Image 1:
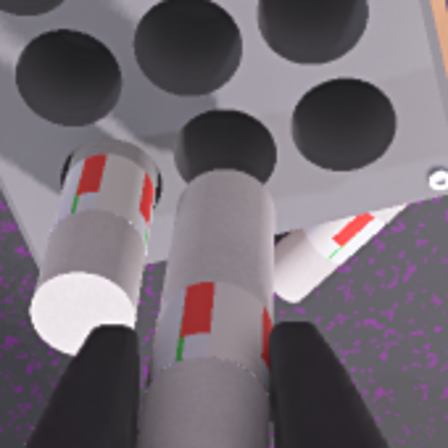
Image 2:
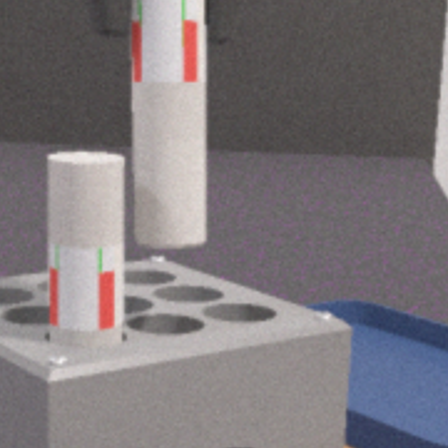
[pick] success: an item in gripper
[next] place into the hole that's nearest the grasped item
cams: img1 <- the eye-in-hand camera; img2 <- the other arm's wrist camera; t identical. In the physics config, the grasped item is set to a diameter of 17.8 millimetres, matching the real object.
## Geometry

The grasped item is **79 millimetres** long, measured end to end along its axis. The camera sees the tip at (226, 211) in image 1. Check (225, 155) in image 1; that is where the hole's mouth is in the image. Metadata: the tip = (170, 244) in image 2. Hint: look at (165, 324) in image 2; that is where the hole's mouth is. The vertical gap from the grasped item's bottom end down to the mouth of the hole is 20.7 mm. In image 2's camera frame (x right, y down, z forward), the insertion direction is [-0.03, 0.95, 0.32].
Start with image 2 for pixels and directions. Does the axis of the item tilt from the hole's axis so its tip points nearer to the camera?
Yes

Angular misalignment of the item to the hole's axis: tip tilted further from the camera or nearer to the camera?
Nearer

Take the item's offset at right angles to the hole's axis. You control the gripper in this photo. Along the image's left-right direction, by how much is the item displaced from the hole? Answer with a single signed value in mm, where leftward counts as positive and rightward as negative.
-0.8 mm

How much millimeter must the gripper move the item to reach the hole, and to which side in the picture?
0.8 mm to the left

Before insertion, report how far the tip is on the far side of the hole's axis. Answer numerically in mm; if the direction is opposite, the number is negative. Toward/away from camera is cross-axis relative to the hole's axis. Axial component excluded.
+0.3

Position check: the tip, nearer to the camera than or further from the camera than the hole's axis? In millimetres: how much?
0.3 mm further

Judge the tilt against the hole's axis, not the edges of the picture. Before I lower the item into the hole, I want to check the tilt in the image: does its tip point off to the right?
Yes
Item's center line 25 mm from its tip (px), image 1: (219, 282)
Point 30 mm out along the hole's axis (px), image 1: (219, 239)
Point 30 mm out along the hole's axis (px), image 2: (168, 207)
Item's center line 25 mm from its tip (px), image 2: (169, 143)
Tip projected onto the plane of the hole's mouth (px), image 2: (168, 323)
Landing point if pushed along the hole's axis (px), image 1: (229, 155)

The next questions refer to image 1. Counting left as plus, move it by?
0.9 mm

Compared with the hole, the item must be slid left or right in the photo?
Left
